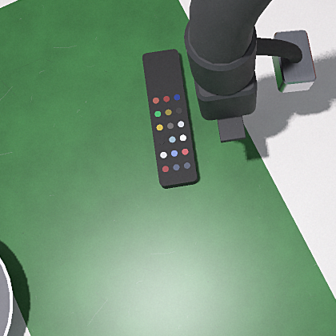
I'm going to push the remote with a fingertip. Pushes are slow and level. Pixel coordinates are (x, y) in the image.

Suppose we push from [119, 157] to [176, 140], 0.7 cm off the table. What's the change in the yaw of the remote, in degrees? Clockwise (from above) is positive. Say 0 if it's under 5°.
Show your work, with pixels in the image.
In the image, it goes mostly right.
The center of mass is at [169, 118].
The push's line passes below the center of mass.
Pushing right, below the center of mass, turns it counterclockwise.
Answer: -18
